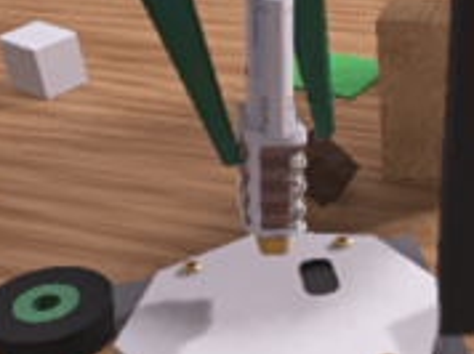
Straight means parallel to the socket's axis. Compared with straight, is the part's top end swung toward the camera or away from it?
The top end is swung away from the camera.
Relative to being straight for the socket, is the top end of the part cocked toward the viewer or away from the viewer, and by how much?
Away from the viewer, 6°
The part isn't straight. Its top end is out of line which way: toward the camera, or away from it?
away
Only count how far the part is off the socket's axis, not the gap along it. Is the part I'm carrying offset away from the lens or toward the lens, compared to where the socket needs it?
It's offset toward the lens.
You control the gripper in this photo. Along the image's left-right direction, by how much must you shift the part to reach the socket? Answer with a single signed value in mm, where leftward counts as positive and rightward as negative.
-10.8 mm
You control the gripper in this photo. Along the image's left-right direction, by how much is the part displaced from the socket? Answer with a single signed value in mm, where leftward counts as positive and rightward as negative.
+10.8 mm
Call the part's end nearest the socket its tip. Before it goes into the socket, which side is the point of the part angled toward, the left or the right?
It's angled toward the left.
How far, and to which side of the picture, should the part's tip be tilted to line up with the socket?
7° to the right
